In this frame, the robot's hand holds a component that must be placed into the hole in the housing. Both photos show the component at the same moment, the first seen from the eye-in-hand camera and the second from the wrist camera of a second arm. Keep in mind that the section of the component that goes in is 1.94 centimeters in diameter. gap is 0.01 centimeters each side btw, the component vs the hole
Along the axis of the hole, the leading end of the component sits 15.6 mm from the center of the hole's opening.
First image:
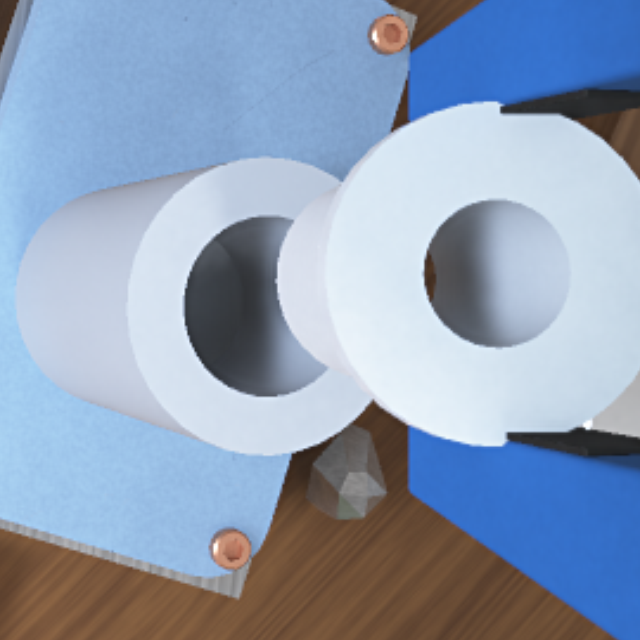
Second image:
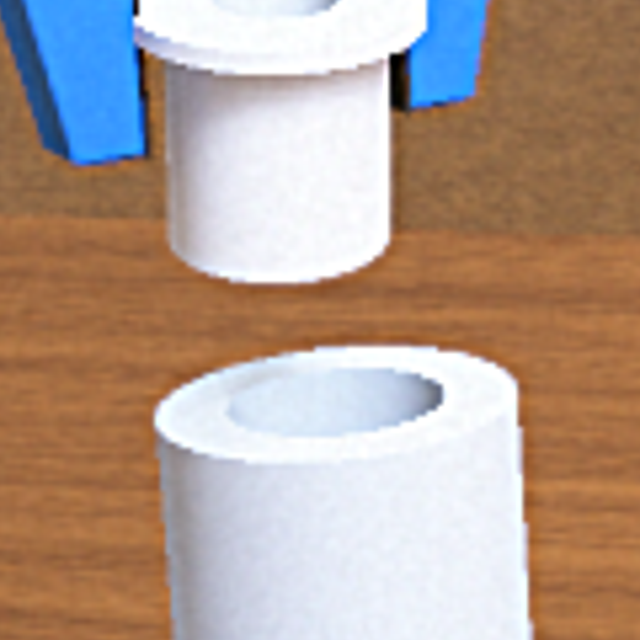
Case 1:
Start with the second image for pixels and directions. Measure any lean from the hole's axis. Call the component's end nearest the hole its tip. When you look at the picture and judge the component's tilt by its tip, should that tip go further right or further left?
The tip should go further right.
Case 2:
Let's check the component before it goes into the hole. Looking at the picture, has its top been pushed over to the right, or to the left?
Right
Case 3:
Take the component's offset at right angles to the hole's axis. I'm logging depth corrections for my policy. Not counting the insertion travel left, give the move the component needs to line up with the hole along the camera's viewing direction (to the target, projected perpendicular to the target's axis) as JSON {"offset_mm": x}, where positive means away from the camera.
{"offset_mm": -1.7}
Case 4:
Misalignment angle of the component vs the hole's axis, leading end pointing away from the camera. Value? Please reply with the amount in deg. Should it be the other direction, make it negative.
10.0
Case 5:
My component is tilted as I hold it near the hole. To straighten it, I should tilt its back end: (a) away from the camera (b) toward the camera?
a
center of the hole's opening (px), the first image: (268, 306)
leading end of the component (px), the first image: (377, 278)
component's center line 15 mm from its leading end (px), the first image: (449, 275)
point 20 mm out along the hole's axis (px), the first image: (372, 312)
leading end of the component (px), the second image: (279, 235)
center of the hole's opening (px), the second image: (337, 401)
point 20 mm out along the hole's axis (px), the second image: (322, 189)
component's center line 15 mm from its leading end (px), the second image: (276, 81)
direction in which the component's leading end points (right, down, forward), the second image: [-0.06, 0.92, 0.38]
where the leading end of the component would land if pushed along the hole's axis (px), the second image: (291, 399)
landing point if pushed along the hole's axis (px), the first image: (296, 278)
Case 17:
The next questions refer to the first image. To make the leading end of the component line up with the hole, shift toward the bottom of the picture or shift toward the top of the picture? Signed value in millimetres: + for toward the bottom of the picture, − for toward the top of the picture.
3.2
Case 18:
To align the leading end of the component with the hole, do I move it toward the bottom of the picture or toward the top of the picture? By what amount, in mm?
down, 3.2 mm
